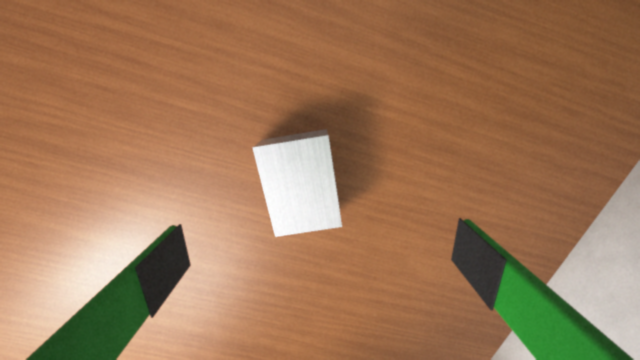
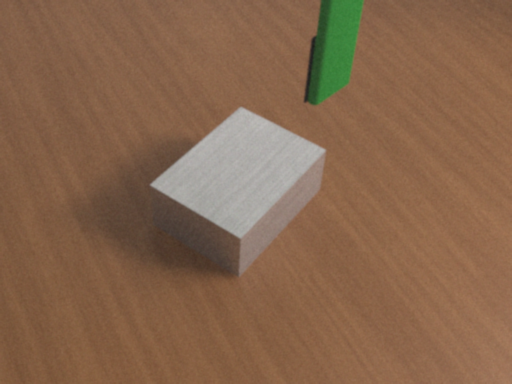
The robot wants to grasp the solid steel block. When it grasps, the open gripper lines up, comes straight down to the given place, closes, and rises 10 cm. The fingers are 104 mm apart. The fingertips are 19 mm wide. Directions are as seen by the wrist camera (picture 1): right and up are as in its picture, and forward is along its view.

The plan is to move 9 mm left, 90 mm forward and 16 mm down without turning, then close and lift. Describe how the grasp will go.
It slips out as the fingers close.

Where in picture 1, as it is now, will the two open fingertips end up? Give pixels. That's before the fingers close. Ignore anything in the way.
(237, 235) and (377, 232)

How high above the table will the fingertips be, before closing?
14 mm
